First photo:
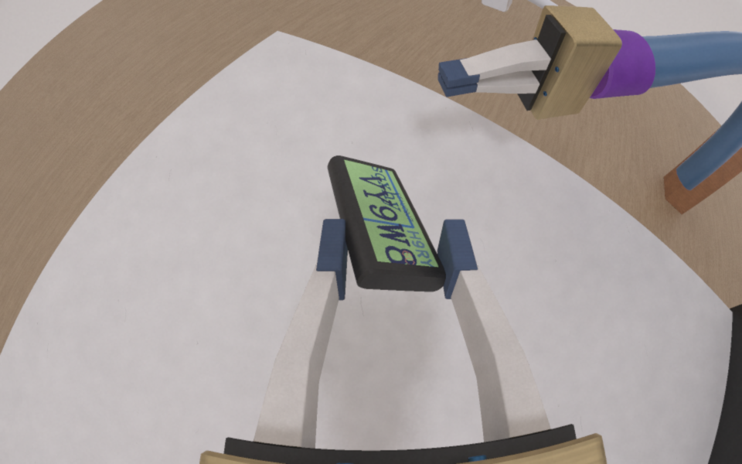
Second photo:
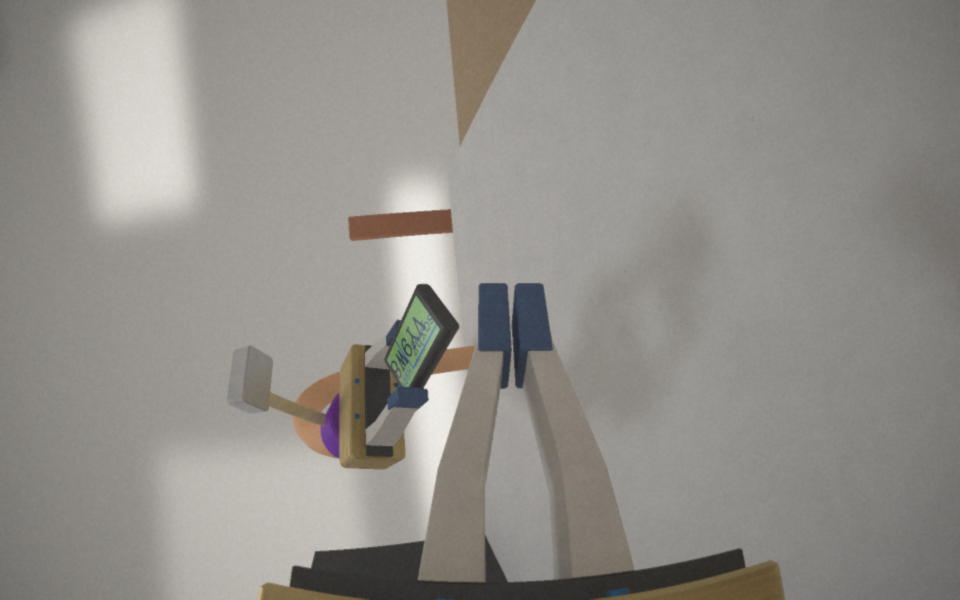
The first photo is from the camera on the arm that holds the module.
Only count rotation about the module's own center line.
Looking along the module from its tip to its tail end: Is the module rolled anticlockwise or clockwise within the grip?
Anticlockwise

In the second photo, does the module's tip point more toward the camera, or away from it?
Toward

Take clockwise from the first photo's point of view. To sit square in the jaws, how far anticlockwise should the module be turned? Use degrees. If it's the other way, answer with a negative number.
+25
